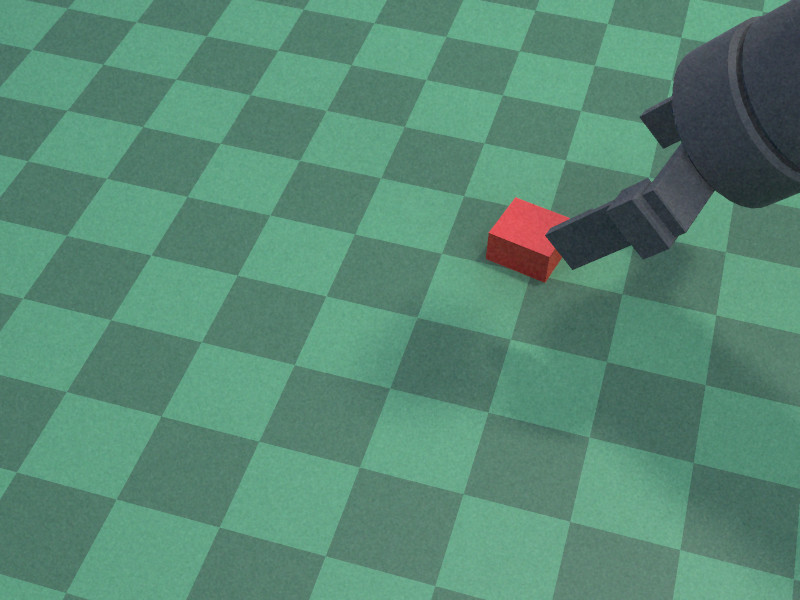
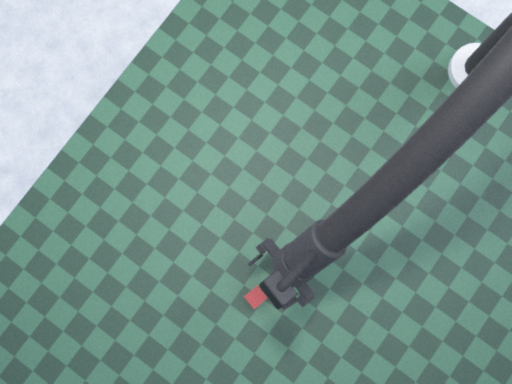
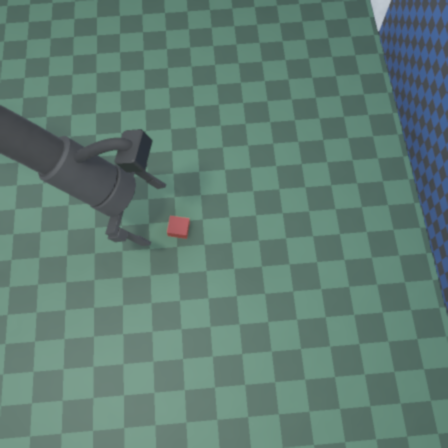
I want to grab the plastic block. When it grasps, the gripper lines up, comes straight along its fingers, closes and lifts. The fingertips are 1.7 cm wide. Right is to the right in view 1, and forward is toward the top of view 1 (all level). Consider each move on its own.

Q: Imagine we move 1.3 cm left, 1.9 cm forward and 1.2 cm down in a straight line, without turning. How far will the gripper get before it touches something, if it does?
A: All the way

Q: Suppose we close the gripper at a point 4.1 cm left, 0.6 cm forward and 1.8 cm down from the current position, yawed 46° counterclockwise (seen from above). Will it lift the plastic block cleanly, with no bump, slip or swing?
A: No

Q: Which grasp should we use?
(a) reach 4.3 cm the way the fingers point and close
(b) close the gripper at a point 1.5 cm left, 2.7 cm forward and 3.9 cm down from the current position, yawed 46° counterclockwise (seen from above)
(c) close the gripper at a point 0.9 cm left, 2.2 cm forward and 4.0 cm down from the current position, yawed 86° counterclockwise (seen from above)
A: (a)

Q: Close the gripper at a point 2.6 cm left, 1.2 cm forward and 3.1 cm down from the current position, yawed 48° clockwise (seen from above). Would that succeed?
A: No.

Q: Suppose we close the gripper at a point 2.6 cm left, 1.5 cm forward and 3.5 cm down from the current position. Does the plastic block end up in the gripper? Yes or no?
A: Yes

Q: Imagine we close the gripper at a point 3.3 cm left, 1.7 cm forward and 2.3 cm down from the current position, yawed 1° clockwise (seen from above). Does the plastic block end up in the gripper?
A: No

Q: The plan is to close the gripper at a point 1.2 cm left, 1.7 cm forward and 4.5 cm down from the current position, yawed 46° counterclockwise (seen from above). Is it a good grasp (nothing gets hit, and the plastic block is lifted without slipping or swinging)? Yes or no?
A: No
